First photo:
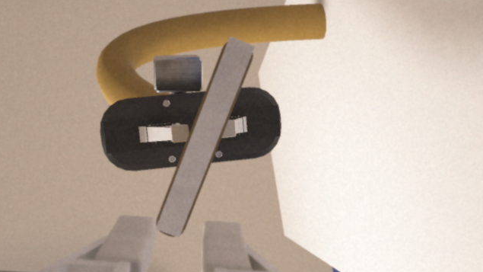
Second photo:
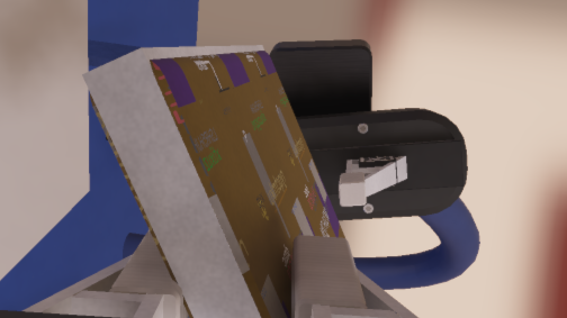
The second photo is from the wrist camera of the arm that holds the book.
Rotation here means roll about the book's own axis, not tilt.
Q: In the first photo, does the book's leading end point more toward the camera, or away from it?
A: Toward

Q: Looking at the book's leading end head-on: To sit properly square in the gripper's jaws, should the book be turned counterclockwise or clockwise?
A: Counterclockwise

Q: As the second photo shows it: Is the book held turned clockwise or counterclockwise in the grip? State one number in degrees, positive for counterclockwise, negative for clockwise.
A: 27

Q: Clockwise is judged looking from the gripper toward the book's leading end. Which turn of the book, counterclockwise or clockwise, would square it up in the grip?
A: Clockwise
